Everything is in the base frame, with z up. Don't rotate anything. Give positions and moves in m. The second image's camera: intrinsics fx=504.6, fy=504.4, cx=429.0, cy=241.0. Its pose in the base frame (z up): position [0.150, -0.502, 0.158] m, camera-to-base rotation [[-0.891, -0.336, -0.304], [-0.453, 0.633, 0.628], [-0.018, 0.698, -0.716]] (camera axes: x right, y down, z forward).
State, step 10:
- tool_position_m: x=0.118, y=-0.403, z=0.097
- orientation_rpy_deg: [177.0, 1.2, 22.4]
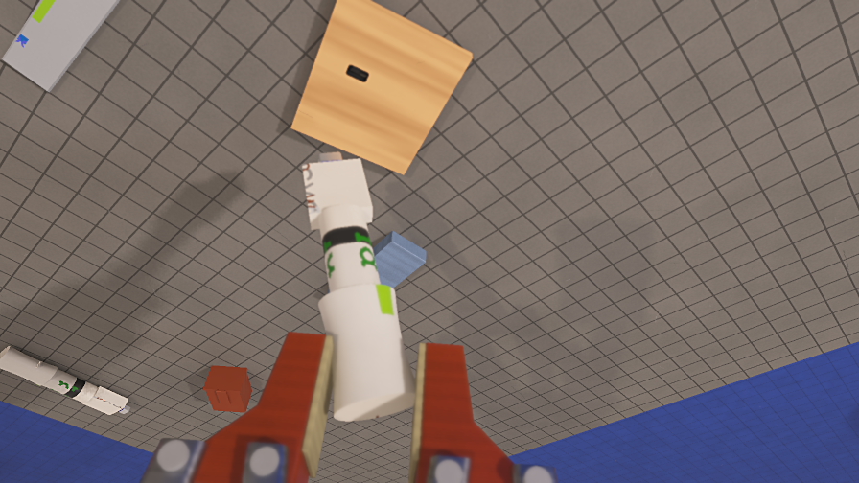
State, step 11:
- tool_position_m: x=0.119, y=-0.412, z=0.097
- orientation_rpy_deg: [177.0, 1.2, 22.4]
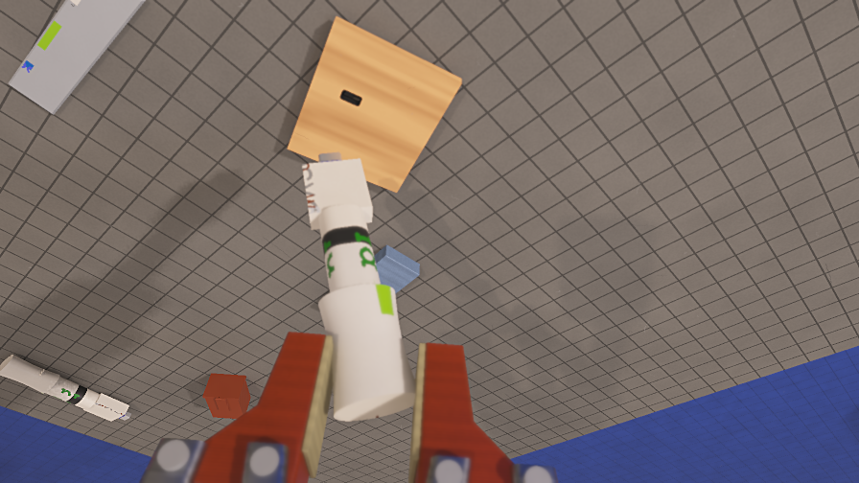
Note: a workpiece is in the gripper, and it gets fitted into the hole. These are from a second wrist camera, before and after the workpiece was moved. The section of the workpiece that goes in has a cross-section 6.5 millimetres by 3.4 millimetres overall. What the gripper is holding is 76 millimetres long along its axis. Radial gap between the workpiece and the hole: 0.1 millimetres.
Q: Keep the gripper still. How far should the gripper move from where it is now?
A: x=0.000, y=0.000, z=0.000

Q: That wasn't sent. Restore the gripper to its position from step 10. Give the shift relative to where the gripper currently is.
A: x=-0.001, y=0.009, z=0.000

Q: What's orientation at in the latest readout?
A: [177.0, 1.2, 22.4]
